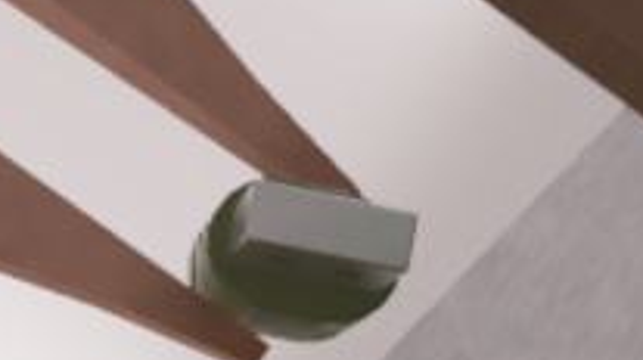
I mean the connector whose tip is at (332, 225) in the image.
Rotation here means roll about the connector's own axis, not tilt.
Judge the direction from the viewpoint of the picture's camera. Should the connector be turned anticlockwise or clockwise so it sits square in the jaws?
Clockwise

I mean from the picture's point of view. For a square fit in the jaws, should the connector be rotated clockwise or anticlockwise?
Clockwise

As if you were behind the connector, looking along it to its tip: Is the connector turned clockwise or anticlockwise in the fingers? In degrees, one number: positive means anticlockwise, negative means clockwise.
-23

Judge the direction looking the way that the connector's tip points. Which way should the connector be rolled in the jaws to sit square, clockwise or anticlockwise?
Anticlockwise

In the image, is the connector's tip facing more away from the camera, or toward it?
Toward
